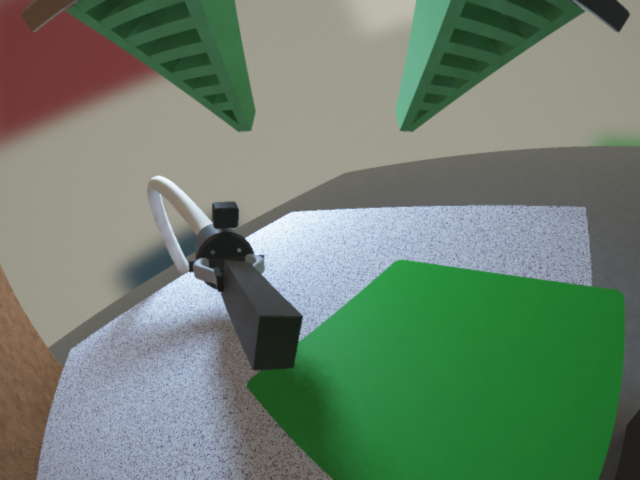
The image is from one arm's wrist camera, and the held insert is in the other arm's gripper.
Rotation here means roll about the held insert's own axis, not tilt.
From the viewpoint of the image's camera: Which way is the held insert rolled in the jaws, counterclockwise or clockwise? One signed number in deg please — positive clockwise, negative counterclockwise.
+11
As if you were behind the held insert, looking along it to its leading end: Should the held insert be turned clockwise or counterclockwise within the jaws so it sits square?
Clockwise
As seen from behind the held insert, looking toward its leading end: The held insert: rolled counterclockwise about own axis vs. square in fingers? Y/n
Yes
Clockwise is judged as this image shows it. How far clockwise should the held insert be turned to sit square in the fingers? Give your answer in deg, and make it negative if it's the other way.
-11
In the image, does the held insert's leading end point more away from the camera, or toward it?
Toward
